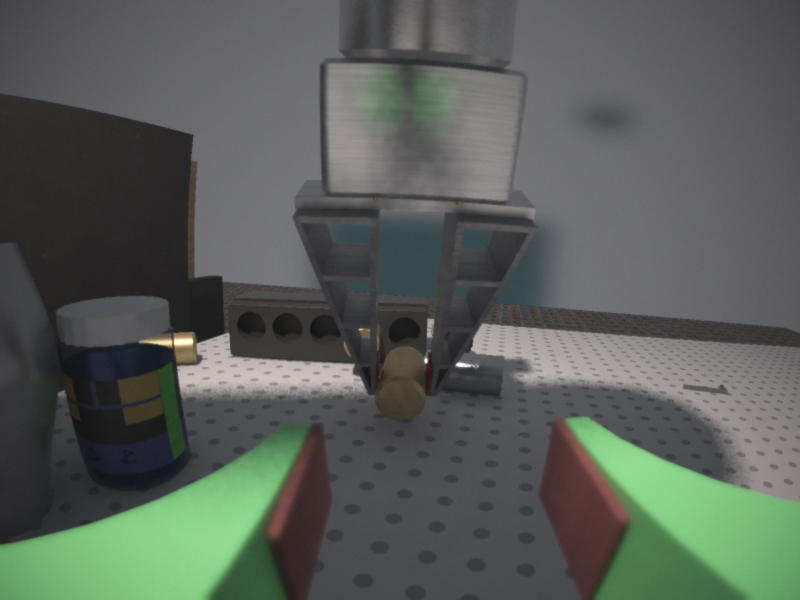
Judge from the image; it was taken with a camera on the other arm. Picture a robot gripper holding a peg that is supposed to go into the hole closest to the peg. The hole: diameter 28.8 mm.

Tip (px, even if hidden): (405, 364)
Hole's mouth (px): (404, 333)
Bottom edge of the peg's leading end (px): (405, 381)
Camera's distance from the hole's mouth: 34.4 cm
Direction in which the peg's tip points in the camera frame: [0.07, -0.20, 0.98]
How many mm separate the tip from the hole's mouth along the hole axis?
Can't tell exactly when looking along the axis: roughly 54 to 89 mm. A look from the side would settle it.
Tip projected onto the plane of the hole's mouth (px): (401, 335)
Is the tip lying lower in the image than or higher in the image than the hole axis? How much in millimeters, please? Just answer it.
Lower, 2 mm
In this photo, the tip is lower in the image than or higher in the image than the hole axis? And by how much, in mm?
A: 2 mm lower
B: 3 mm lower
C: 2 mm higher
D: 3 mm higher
A
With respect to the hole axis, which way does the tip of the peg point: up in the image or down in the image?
Up
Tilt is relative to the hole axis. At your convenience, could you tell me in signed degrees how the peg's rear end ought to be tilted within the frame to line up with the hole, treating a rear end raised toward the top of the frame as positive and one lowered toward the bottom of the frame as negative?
+2°
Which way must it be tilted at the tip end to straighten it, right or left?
left
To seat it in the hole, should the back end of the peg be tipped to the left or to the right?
right
